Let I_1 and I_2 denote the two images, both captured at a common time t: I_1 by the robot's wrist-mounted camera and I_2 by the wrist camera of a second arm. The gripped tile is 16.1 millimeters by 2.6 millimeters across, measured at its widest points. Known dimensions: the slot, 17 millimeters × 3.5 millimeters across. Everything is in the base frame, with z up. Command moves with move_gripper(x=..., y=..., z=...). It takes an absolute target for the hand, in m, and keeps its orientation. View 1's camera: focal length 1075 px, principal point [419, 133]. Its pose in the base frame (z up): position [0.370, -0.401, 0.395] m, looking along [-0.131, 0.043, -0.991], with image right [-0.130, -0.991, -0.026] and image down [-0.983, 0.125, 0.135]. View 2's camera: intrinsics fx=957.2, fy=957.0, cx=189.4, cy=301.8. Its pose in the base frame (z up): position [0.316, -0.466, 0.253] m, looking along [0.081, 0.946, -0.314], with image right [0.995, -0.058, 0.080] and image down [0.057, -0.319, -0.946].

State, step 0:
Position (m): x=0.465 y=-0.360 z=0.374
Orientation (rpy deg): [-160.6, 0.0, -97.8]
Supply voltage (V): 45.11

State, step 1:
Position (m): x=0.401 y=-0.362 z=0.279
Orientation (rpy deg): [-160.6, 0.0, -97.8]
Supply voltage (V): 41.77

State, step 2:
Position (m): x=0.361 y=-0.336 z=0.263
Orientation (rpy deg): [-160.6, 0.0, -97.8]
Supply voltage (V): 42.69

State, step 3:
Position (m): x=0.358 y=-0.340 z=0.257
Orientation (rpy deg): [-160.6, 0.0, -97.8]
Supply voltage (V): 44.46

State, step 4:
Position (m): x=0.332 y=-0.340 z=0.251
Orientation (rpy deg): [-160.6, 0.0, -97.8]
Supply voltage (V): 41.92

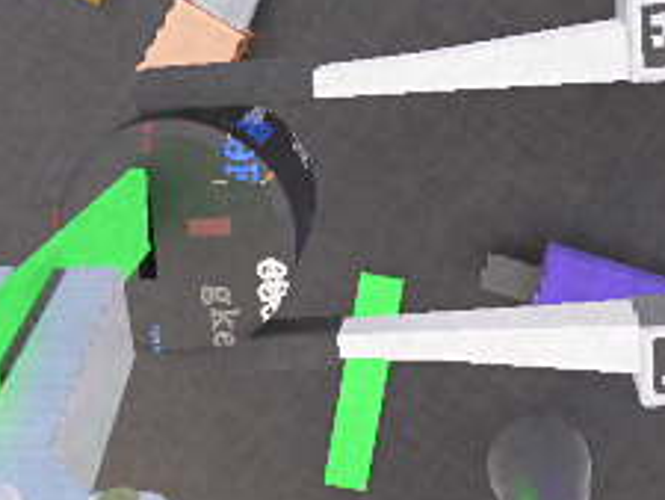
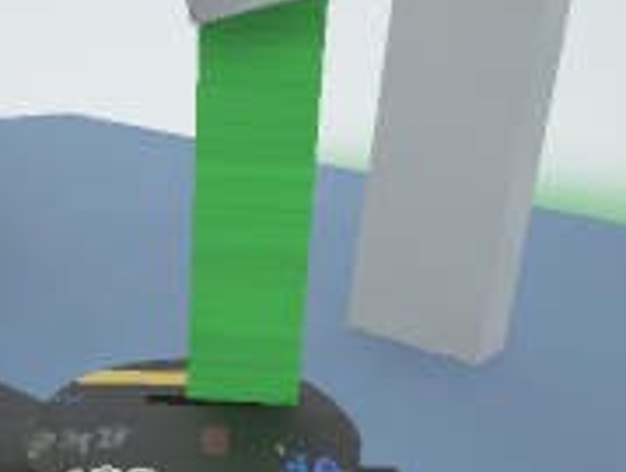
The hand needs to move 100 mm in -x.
move_gripper(x=0.232, y=-0.340, z=0.251)
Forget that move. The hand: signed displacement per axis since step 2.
x=-0.029 y=-0.004 z=-0.012
